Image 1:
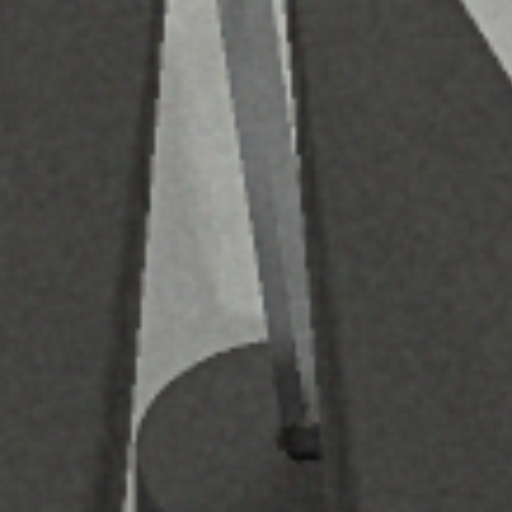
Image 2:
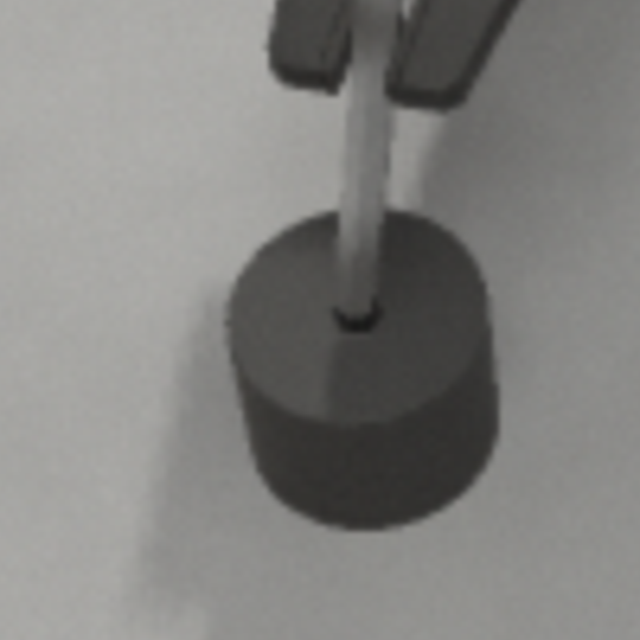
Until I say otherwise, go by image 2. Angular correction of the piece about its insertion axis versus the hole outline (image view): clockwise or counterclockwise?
clockwise
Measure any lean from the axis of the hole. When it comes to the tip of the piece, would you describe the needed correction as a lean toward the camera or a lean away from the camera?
Toward
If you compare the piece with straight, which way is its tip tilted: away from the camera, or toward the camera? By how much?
Away from the camera, 4 degrees
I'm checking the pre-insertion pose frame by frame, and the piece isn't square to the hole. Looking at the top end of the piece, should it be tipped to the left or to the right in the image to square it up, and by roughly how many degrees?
To the left, about 7°
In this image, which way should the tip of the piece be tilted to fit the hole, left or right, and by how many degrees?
Right, 7 degrees
